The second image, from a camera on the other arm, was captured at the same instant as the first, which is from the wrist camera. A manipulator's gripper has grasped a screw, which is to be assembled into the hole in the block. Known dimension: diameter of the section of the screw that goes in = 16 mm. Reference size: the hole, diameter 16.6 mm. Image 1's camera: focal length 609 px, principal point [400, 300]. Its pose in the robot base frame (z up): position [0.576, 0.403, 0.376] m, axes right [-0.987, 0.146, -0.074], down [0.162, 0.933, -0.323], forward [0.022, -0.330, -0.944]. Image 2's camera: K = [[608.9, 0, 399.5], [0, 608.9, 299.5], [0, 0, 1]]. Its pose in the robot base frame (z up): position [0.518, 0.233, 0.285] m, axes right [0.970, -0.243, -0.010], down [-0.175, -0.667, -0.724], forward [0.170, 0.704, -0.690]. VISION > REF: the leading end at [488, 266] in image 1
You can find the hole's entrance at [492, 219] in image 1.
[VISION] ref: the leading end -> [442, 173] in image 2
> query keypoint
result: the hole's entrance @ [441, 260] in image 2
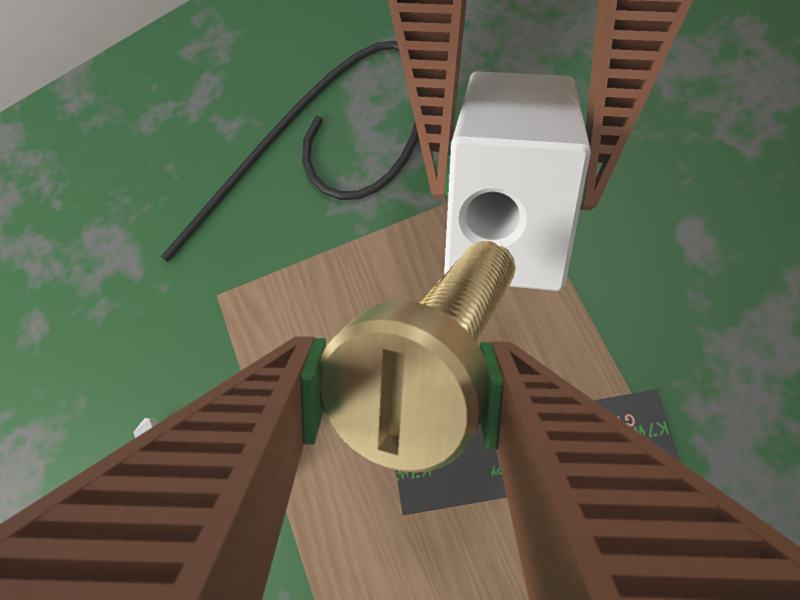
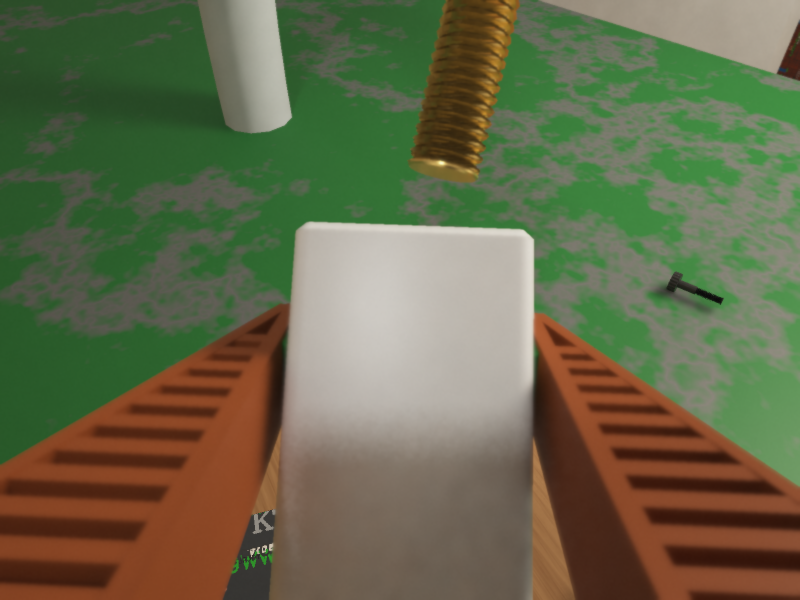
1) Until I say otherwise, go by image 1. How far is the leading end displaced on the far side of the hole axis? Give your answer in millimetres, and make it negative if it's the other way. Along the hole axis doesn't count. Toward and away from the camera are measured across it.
4.5

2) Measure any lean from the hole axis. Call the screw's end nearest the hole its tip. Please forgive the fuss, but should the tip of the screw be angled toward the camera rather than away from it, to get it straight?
Yes

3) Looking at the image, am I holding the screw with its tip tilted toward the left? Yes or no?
No

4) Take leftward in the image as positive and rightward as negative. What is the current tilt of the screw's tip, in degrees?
-11°
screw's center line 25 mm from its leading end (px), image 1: [465, 298]
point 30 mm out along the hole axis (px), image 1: [487, 271]
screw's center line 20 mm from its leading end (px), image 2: [463, 81]
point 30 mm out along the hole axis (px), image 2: [445, 121]
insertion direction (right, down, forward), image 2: [-0.04, 0.98, -0.17]
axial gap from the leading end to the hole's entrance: 20.3 mm
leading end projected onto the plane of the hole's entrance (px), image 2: [439, 265]
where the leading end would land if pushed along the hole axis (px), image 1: [491, 232]
